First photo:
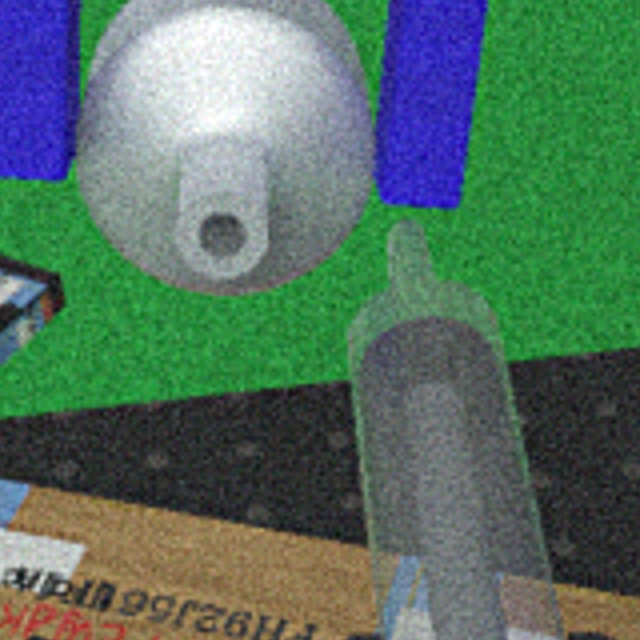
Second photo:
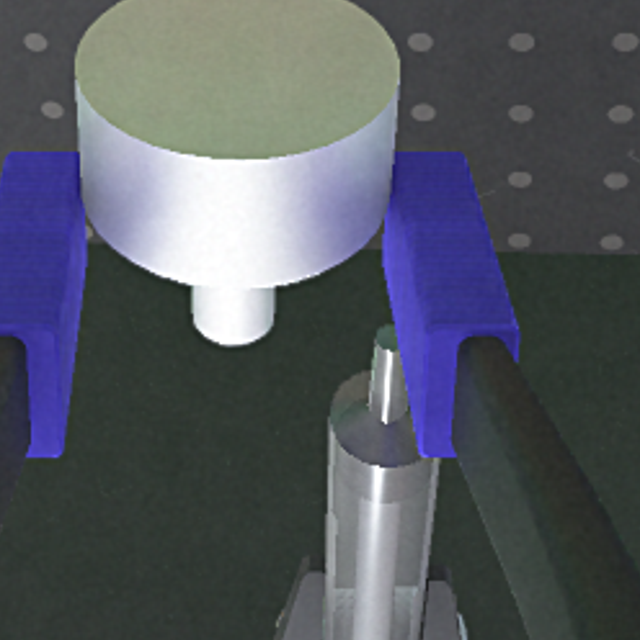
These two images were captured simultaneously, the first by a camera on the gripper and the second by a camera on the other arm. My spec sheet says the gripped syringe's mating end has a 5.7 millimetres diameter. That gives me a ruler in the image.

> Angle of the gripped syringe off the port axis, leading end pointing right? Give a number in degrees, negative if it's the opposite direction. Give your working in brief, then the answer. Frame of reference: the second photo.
Leading end at (392, 338)
50 mm back along its center line: (379, 516)
If it were straight, that would be at (372, 564)
The difference has a component of 6.8 px right
At about 6.18 px/mm, that's 6.8 / 6.18 = 1.1 mm
Its rear end leans asin(1.1 / 50) = 1° that way, so its leading end points left
Answer: -1
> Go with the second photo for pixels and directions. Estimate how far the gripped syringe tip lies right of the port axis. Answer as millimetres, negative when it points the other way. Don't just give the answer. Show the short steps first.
Leading end at (392, 338), port at (233, 315)
Gap along the axis ≈ 1.9 mm
Pushed straight in, it lands at (392, 328)
Its miss has a component of 159.8 px right
Scale that way ≈ 6.96 px/mm
Offset = 159.8 / 6.96 = 23.0 mm
Answer: 23.0
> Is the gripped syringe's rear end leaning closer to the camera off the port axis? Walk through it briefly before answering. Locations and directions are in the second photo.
Leading end at (392, 338)
50 mm back along its center line: (379, 516)
If it were straight, that would be at (372, 564)
The difference has a component of 45.3 px farther from the camera
At about 5.04 px/mm, that's 45.3 / 5.04 = 9.0 mm
Its rear end leans asin(9.0 / 50) = 10° that way, so its leading end points closer to the camera
Answer: no
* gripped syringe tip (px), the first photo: (405, 235)
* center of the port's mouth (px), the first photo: (222, 236)
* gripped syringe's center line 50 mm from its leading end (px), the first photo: (451, 523)
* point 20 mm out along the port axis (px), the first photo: (219, 310)
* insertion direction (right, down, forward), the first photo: [-0.01, -0.59, 0.80]
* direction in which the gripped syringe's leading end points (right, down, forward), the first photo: [-0.03, -0.73, 0.68]
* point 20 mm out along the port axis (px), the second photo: (232, 412)
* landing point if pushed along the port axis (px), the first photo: (404, 228)
